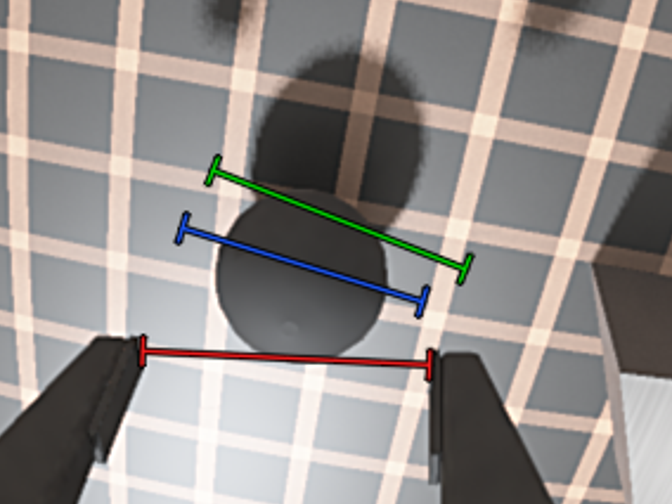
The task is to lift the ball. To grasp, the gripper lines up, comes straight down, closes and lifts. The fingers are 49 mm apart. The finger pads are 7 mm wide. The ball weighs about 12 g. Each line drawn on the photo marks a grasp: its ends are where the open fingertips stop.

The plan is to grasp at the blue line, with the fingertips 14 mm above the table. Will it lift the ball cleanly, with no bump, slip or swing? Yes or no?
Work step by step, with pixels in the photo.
Open fingertips: (182, 228) and (422, 301)
Way in: clear.
The fingers overlap it by 19 mm from their tips.
Width at the pads: 33 mm
Once gripped, the pads press on it head-on.
Weight: about 12 g
Center of mass: (301, 276), 1 mm horizontally from the middle of where it's gripped
The pads can hold that.
Answer: Yes
